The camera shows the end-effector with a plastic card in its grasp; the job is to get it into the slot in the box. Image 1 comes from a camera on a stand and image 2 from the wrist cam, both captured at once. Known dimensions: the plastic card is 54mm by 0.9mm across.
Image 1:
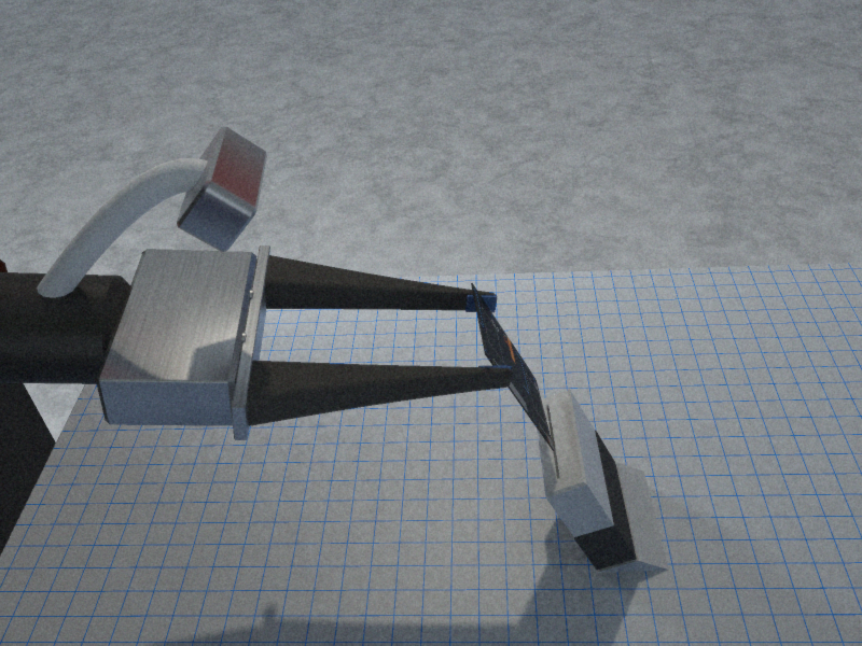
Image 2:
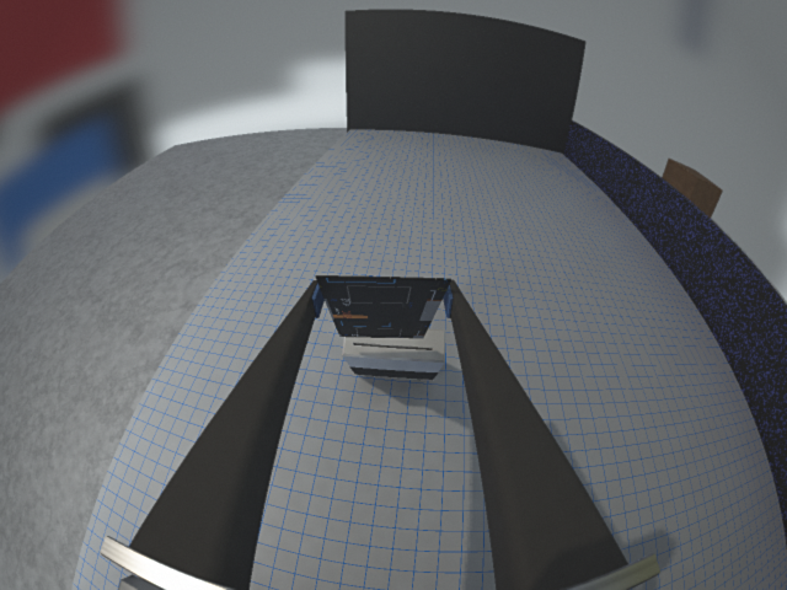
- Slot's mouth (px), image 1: [552, 439]
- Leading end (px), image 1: [544, 413]
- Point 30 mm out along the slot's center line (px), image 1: [531, 407]
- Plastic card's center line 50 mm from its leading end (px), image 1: [507, 360]
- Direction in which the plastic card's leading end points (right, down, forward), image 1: [0.47, 0.63, 0.62]
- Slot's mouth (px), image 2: [392, 346]
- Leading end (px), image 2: [381, 337]
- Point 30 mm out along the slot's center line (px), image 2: [392, 334]
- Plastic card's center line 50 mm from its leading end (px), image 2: [382, 309]
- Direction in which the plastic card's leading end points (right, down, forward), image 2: [-0.05, 0.39, 0.92]
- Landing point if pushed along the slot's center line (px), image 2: [382, 343]
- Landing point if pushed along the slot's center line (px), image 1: [554, 429]
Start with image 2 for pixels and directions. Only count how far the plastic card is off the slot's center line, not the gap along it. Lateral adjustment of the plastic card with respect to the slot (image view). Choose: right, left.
Right
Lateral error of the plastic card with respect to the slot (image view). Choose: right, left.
Left
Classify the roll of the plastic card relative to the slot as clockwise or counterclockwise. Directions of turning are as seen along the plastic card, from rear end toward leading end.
Counterclockwise
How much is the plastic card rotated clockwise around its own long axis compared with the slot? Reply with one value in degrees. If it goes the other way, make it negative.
-4
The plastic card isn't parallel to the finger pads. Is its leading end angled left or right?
Left
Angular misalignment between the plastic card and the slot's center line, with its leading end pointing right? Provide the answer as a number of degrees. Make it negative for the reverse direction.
-3
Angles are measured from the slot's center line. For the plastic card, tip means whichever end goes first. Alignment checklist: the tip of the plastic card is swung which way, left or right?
left
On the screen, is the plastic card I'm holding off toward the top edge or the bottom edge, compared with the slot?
top
